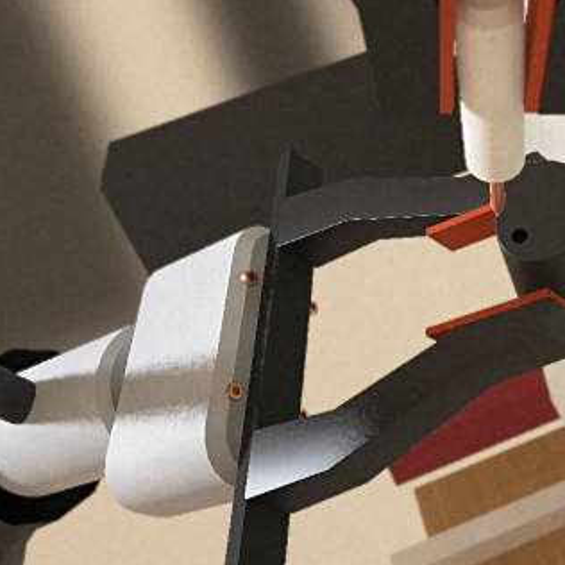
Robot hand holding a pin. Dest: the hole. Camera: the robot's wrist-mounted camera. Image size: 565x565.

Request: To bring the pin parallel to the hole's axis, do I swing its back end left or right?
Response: Left

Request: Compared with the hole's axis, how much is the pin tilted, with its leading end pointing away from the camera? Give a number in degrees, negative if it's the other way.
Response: 2

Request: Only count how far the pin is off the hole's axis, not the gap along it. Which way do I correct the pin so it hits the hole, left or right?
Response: right

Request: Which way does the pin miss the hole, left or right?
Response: left

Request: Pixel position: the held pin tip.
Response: x=498, y=216

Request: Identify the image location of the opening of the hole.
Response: x=519, y=235

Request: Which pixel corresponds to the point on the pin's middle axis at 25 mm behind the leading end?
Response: x=495, y=145

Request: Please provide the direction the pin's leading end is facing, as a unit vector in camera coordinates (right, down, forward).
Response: [0.08, 0.59, 0.80]

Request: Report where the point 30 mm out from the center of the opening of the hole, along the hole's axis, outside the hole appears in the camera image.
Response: x=494, y=157

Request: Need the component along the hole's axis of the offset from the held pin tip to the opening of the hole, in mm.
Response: 9.7

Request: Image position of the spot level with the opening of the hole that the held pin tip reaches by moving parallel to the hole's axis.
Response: x=506, y=239

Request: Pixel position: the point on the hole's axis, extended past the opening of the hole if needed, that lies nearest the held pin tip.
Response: x=512, y=212
